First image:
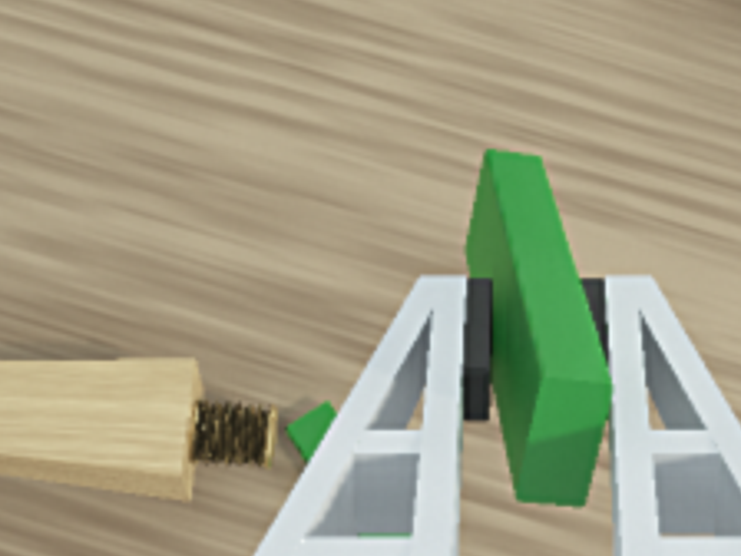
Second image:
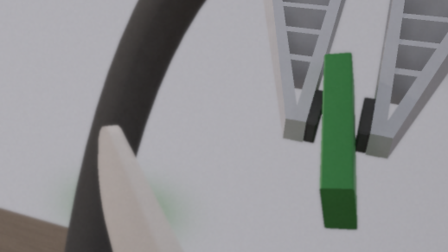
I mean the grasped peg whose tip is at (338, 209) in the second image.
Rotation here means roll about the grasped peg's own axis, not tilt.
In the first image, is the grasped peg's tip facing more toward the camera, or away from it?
away

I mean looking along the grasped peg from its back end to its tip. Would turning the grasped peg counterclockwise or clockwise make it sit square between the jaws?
counterclockwise

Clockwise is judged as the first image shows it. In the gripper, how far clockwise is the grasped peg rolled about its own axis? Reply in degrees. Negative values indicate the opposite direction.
+11

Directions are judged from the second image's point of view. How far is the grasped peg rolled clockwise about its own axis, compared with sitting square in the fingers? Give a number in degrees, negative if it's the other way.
-11
